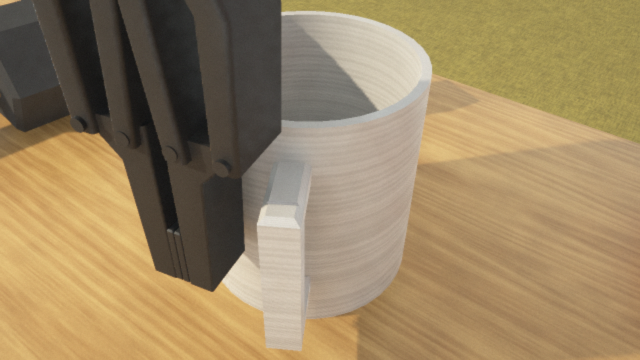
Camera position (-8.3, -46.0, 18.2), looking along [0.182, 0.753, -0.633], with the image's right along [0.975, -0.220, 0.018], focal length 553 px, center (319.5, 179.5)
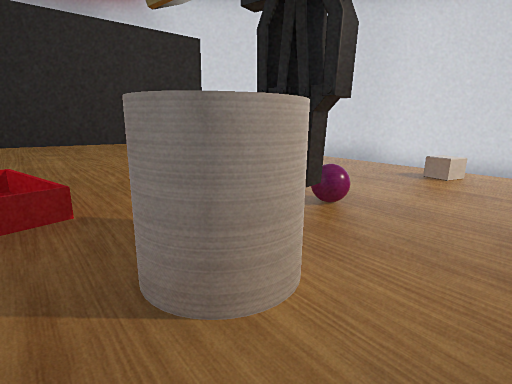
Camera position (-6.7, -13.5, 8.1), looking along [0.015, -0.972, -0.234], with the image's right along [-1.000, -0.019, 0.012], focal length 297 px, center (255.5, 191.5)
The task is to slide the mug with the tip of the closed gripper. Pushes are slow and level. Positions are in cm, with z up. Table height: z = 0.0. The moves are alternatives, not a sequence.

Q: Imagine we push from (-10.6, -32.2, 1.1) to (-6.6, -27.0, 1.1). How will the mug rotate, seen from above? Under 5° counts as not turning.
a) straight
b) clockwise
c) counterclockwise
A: b

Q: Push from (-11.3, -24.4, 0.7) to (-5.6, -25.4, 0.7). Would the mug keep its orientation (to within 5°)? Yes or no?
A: No

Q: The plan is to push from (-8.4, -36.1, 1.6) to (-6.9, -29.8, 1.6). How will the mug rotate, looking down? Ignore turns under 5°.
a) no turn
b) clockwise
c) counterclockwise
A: b

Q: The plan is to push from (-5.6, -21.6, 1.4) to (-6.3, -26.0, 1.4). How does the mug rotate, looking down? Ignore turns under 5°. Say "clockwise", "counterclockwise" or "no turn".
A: counterclockwise
